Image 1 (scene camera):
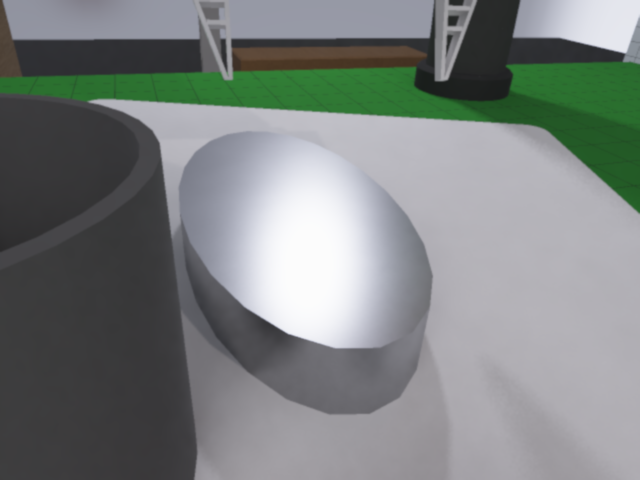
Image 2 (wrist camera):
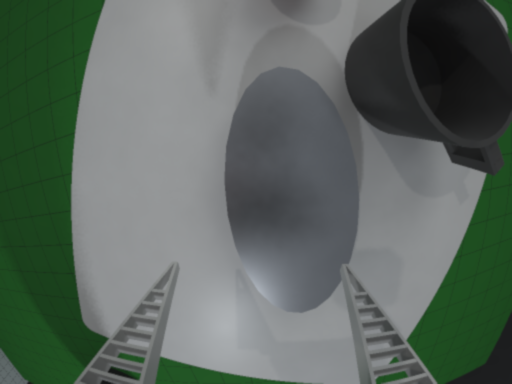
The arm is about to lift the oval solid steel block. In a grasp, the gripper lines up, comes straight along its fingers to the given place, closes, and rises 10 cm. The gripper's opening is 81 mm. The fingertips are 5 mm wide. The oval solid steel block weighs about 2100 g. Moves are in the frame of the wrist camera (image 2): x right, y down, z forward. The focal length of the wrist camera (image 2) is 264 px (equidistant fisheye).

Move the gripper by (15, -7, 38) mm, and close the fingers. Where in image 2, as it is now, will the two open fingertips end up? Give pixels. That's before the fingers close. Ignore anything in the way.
(218, 239) and (345, 239)

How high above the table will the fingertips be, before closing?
29 mm

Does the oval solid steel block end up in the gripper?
No.
